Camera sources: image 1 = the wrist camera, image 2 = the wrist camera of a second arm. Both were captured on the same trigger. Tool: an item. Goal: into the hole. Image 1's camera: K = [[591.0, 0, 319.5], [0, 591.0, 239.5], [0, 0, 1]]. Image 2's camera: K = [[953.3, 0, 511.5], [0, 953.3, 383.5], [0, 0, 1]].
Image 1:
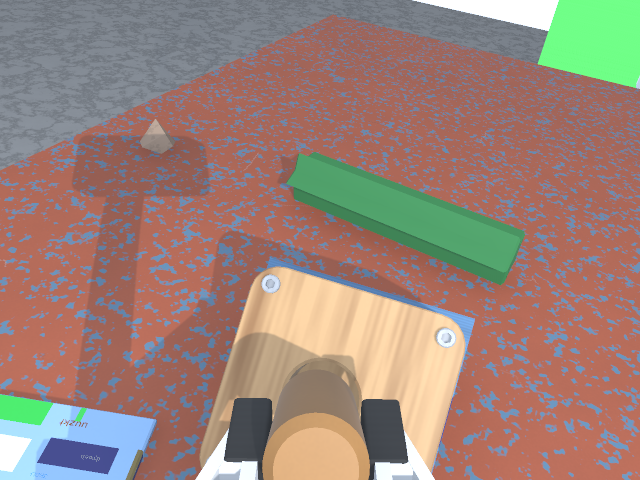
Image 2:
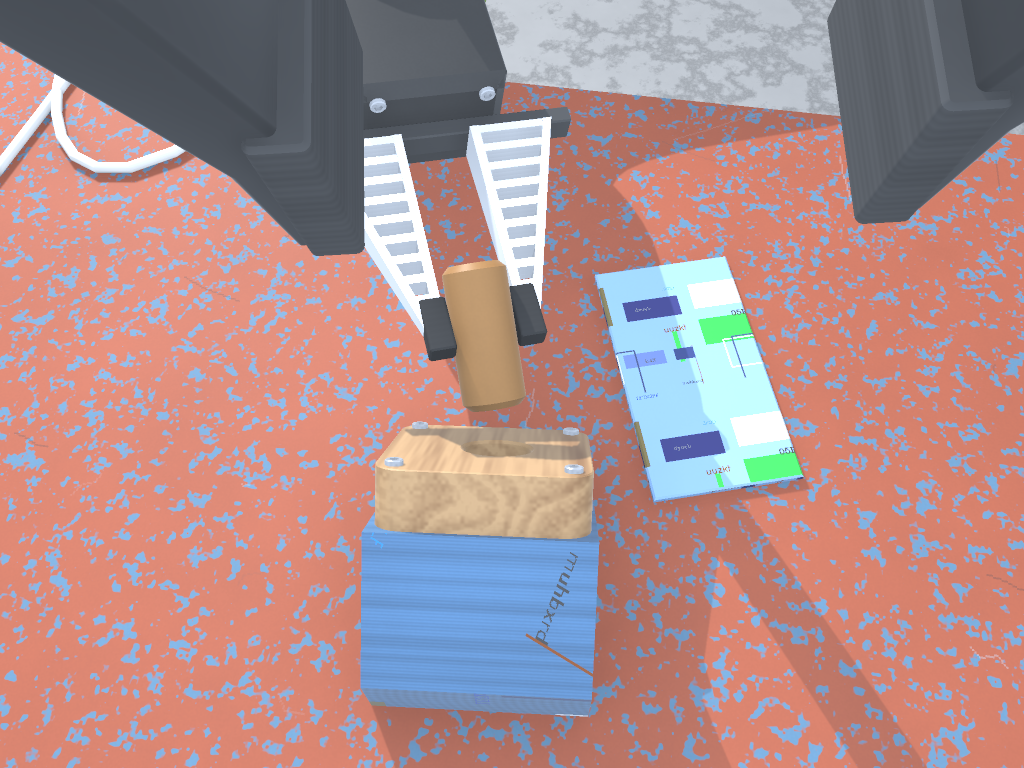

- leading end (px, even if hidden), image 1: (316, 406)
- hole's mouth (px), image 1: (320, 399)
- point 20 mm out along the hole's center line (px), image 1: (307, 411)
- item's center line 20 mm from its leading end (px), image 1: (316, 431)
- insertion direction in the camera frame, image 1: [0.16, 0.13, 0.98]
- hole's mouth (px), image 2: (497, 447)
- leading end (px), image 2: (495, 406)
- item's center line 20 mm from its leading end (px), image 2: (484, 339)
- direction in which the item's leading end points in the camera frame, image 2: [0.15, 0.98, 0.09]
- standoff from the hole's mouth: 12.3 mm
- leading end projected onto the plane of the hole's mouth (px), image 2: (494, 448)
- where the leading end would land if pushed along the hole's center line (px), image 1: (324, 399)
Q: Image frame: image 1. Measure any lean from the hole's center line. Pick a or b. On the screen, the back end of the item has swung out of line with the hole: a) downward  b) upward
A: a
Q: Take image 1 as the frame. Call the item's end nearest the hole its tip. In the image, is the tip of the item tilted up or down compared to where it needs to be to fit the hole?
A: up
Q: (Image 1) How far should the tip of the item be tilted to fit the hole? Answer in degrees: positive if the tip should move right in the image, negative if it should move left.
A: +9°
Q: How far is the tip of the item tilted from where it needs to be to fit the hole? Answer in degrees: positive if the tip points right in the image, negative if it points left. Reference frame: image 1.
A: -9°
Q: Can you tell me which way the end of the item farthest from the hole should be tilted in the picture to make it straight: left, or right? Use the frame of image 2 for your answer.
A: Right
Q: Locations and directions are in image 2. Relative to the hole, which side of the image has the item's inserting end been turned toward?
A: Right
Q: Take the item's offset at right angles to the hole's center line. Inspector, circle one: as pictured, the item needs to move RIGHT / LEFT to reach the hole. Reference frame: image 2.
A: Right
